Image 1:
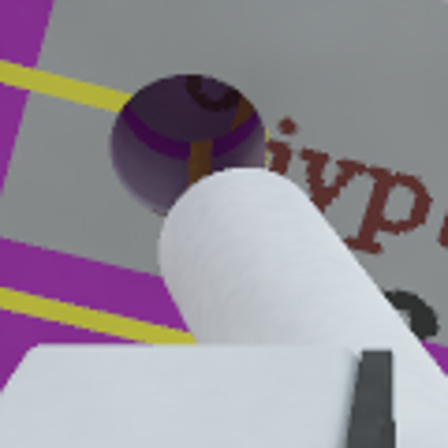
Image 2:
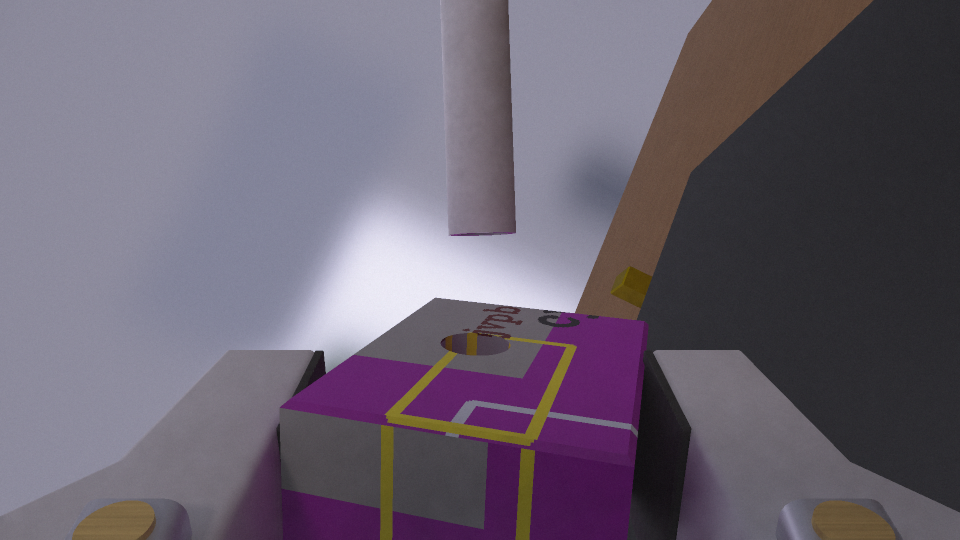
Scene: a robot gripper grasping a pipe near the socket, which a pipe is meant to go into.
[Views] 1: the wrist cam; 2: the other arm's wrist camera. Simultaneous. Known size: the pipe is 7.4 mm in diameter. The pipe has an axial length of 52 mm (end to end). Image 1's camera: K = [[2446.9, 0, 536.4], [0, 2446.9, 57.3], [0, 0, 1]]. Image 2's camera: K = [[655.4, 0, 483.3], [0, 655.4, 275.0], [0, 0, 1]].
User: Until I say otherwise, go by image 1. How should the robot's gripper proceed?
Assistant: Swing the pipe's back end 12° left and 5° away from the camera, pivoting on its tip. Move the pipe 3 mm left. Then slide it straight in.
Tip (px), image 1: (240, 246)
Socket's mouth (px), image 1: (188, 147)
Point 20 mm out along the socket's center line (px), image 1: (178, 321)
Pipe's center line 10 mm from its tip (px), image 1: (290, 324)
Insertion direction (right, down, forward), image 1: [-0.11, -0.32, 0.94]
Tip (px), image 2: (482, 234)
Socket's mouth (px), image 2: (475, 343)
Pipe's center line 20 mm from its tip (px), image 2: (475, 49)
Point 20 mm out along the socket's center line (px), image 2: (483, 157)
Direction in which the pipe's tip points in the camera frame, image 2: [0.03, 1.00, 0.02]
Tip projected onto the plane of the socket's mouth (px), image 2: (477, 336)
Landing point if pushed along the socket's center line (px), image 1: (241, 152)
